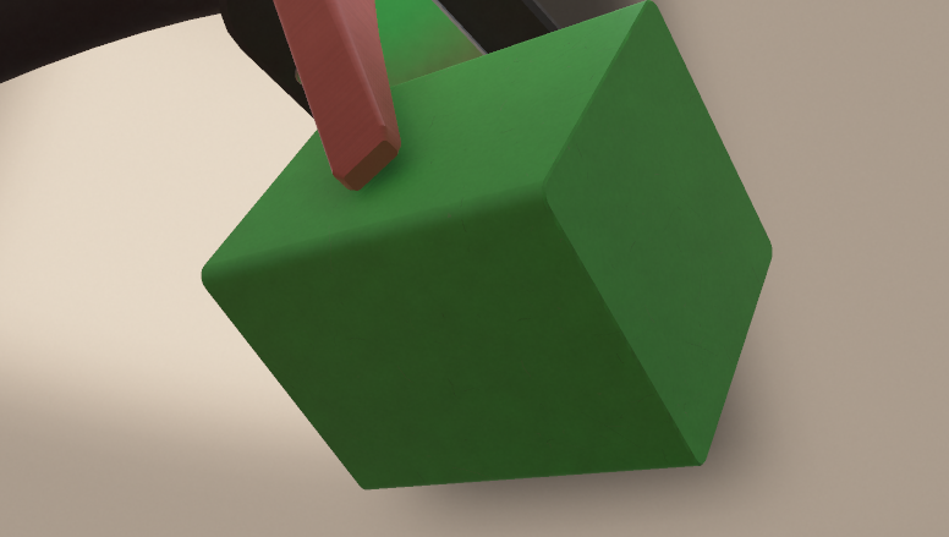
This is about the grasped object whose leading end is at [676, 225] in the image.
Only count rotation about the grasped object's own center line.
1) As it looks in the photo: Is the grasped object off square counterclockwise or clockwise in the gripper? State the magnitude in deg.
6° clockwise

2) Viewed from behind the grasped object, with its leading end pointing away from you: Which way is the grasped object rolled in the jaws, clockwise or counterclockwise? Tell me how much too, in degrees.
6° counterclockwise

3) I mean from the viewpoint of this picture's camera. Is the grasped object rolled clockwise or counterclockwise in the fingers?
clockwise

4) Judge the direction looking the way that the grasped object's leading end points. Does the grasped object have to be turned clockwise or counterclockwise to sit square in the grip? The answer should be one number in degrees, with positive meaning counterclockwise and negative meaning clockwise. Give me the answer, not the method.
-6
